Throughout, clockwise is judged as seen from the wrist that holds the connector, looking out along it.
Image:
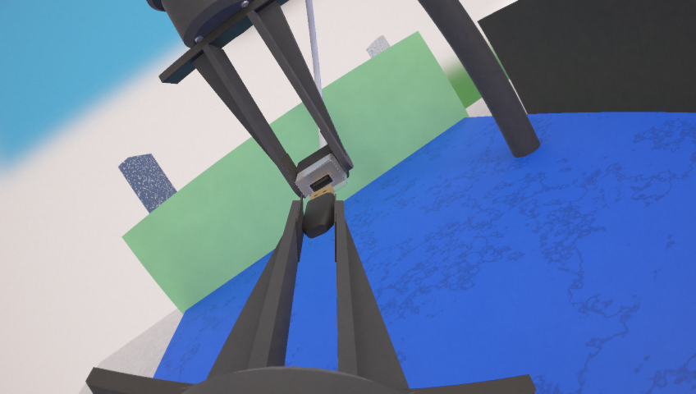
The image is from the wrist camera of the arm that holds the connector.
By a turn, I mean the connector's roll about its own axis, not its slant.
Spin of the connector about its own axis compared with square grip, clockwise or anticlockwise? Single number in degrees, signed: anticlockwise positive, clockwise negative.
27

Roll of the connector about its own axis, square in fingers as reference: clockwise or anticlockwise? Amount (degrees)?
anticlockwise, 27°
